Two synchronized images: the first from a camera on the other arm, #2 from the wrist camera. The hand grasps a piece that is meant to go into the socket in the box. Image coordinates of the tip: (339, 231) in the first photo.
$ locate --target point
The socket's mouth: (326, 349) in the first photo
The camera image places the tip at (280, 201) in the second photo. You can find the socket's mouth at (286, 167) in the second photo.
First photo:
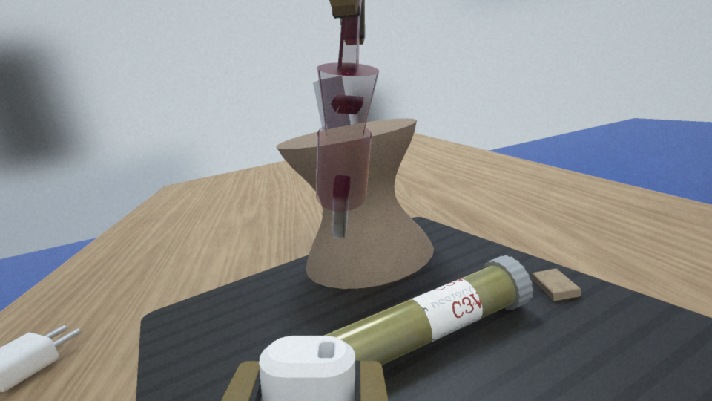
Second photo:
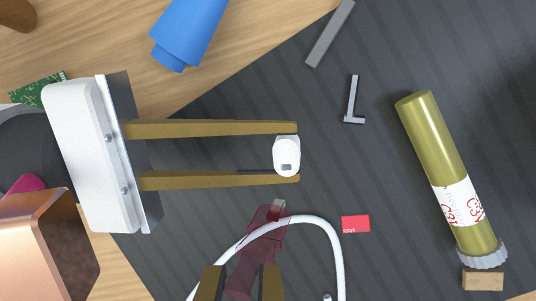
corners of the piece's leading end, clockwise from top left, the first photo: (333, 224), (347, 226), (345, 238), (330, 237)
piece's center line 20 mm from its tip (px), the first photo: (344, 140)
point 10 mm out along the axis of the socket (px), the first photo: (325, 311)
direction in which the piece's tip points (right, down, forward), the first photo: [-0.07, 0.89, 0.45]
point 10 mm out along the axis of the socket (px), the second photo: (284, 175)
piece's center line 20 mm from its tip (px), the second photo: (265, 231)
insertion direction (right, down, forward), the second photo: [0.15, -0.38, 0.91]
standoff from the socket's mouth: 29.2 mm
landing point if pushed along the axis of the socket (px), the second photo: (285, 173)
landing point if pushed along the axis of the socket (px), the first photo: (340, 349)

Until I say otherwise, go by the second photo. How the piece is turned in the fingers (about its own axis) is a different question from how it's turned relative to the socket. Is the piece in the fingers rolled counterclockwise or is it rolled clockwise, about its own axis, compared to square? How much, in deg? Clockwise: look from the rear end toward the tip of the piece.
1 degree counterclockwise

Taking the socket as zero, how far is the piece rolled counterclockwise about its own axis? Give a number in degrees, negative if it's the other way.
-4

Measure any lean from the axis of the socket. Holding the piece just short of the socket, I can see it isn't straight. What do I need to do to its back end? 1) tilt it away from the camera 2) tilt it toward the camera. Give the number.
2

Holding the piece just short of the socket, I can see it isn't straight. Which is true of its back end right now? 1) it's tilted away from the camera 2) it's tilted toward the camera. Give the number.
1

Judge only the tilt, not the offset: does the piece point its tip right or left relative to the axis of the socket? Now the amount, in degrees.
9 degrees right

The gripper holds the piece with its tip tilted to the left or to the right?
The tip is tilted to the right.

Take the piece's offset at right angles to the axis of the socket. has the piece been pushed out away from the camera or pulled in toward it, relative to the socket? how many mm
pushed out away from the camera, 3.3 mm

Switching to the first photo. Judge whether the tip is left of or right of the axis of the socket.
right

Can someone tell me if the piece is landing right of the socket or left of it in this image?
It's landing right of it.
